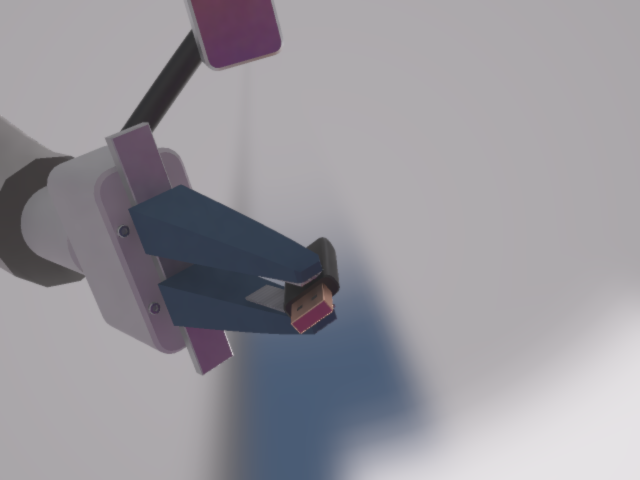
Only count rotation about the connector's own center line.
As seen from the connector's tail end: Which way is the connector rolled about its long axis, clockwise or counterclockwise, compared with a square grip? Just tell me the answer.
clockwise

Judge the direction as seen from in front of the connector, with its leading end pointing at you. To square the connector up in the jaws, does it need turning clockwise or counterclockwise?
clockwise

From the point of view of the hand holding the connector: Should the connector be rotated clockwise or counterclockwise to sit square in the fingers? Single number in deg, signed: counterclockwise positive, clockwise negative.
+23

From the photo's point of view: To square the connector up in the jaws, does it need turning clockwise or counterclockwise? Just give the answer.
clockwise
